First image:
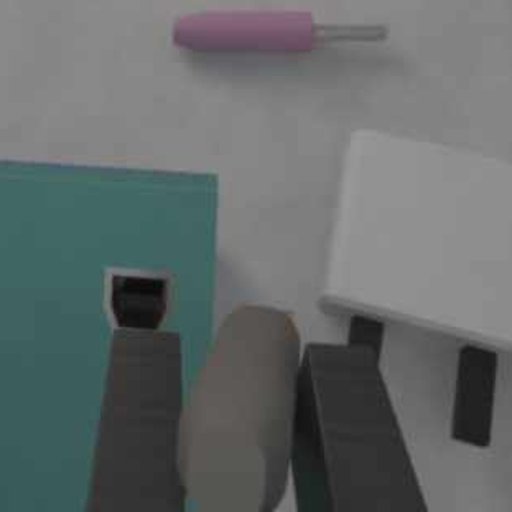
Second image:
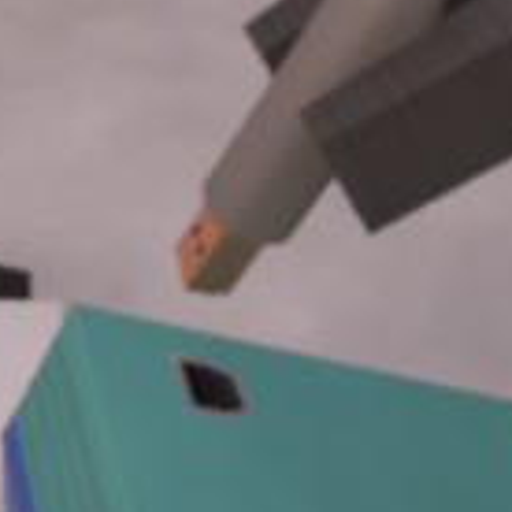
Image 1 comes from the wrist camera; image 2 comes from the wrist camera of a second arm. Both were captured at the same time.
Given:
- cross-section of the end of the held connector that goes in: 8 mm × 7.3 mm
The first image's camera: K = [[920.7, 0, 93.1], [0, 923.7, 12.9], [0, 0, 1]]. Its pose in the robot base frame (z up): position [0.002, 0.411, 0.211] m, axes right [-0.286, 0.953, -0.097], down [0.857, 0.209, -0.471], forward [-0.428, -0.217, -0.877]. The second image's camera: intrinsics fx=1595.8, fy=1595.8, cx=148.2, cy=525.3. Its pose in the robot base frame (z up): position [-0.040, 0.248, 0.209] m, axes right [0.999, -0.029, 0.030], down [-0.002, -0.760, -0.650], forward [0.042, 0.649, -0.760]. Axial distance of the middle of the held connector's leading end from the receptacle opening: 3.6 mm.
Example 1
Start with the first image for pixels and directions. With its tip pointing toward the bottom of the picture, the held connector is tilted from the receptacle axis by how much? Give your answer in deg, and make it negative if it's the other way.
1
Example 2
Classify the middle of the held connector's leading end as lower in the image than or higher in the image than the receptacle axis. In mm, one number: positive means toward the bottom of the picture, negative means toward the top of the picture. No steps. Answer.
2.8
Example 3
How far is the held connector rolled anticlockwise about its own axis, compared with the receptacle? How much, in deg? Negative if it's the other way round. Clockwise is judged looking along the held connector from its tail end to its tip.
-1
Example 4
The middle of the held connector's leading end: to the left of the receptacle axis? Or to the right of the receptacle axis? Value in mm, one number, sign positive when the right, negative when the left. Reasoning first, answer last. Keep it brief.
Tip at x=264, y=332, receptacle at x=138, y=302
Gap along the axis ≈ 3.6 mm
Pushed straight in, it lands at x=263, y=325
Its miss has a component of 124.8 px to the right
Scale that way ≈ 6.56 px/mm
Offset = 124.8 / 6.56 = 19.0 mm
Answer: 19.0
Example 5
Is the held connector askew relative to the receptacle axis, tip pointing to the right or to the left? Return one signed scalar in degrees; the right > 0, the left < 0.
7
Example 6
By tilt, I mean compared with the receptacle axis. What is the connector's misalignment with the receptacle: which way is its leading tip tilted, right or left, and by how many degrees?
Right, 7 degrees
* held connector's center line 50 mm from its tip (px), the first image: x=228, y=463
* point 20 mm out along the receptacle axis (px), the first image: x=126, y=339
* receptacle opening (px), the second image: x=212, y=388
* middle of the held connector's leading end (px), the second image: x=202, y=274
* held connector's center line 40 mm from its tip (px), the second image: x=359, y=49
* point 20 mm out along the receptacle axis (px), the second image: x=287, y=272
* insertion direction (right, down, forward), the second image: [-0.43, 0.65, 0.62]
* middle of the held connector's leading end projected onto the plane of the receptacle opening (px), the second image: x=190, y=294
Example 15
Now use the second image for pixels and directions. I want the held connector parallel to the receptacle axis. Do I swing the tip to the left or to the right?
right
